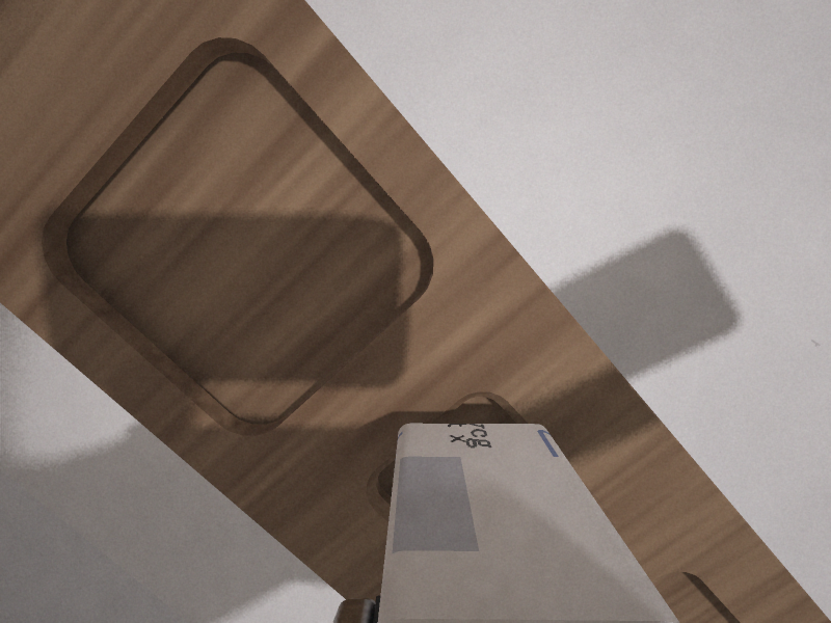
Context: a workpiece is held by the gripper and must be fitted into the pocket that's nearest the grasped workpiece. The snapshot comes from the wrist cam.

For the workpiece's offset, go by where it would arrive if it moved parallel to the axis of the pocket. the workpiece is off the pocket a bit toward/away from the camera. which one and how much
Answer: toward, 7.5 mm
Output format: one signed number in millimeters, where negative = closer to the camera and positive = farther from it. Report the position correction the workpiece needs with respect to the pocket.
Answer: 7.5
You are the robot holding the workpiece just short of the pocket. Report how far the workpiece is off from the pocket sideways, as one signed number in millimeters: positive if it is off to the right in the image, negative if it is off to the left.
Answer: -0.7 mm
